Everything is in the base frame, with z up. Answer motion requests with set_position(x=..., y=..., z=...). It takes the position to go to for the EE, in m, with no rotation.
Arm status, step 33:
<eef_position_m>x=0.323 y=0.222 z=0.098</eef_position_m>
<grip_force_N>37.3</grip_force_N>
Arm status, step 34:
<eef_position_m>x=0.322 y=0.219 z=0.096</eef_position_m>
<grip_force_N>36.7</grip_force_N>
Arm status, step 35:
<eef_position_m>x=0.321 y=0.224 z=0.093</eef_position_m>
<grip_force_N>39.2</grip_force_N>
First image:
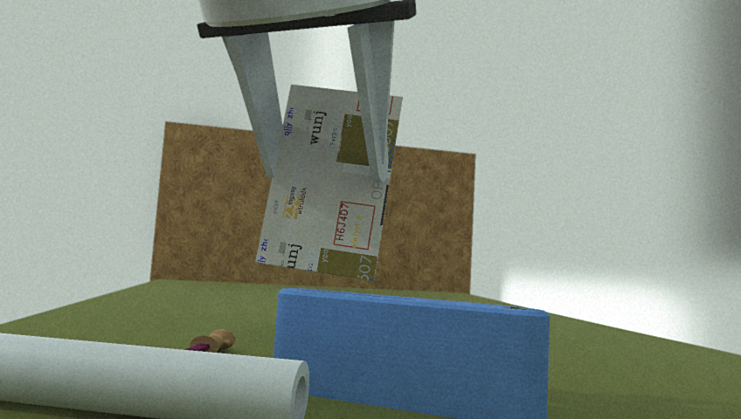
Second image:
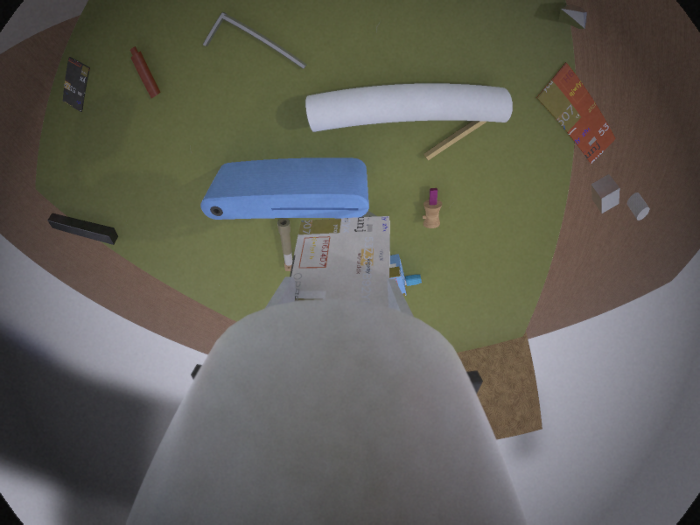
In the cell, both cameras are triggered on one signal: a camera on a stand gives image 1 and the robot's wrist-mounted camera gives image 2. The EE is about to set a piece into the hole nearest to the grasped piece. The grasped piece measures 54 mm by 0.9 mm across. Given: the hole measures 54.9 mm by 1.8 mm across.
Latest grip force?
39.2 N
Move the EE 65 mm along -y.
set_position(x=0.321, y=0.159, z=0.093)
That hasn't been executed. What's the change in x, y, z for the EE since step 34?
x=-0.001 y=0.005 z=-0.003
